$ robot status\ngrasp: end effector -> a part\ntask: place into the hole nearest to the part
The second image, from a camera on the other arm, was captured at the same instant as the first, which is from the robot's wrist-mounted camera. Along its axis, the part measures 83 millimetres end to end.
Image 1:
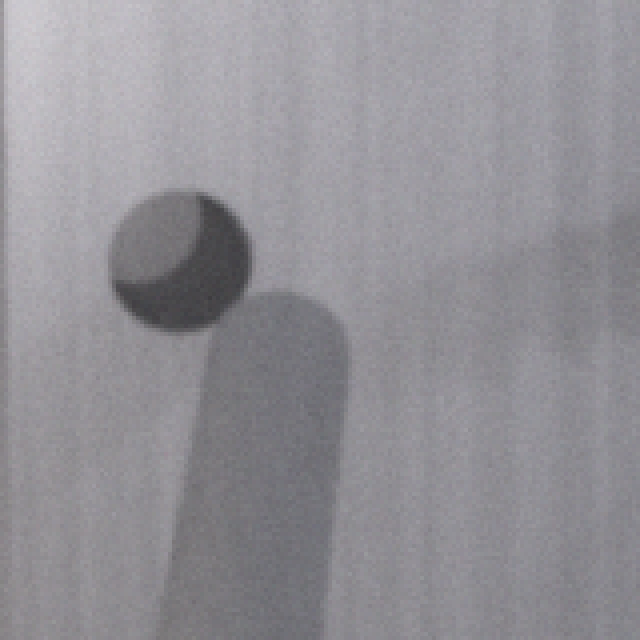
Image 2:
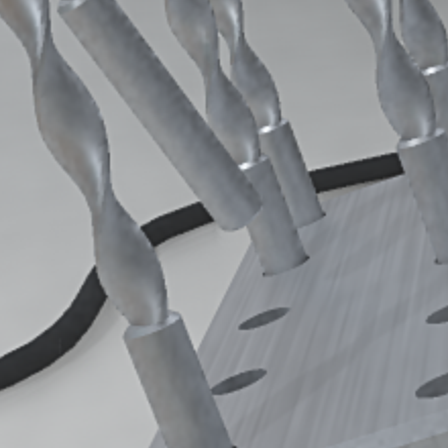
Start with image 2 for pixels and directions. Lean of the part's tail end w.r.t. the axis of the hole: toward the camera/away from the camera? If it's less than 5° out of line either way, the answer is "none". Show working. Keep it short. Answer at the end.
If it were straight, the part would be seen about 80° from end-on
It's seen about 67° from end-on
Its tail end leans 80 - 67 = 13° toward the camera, so its leading end points away from the camera
Answer: toward

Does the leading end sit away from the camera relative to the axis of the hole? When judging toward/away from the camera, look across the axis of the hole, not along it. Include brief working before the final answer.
Leading end at [244, 217], hole at [264, 318]
Gap along the axis ≈ 14.2 mm
Pushed straight in, it lands at [282, 316]
Its miss has a component of 5.2 px toward the camera
Scale that way ≈ 1.69 px/mm
Offset = 5.2 / 1.69 = 3.1 mm
Answer: no

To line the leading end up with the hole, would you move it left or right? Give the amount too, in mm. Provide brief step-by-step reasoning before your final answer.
Leading end at [244, 217], hole at [264, 318]
Gap along the axis ≈ 14.2 mm
Pushed straight in, it lands at [282, 316]
Its miss has a component of 17.9 px right
Scale that way ≈ 7.58 px/mm
Offset = 17.9 / 7.58 = 2.4 mm
Answer: left, 2.4 mm

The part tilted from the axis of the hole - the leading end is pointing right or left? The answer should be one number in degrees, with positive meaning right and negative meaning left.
15
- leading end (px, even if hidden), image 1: [280, 349]
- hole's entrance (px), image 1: [180, 261]
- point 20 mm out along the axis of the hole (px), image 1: [235, 315]
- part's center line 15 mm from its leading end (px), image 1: [260, 489]
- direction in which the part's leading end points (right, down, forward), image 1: [0.19, -0.41, 0.89]
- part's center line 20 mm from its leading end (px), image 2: [156, 99]
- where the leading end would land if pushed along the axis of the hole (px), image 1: [238, 309]

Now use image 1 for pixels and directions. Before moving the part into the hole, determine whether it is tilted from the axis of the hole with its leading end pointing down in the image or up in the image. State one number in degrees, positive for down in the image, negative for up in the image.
-16

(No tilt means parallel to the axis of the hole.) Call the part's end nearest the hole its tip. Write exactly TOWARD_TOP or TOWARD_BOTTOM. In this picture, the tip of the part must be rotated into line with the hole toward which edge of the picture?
TOWARD_BOTTOM
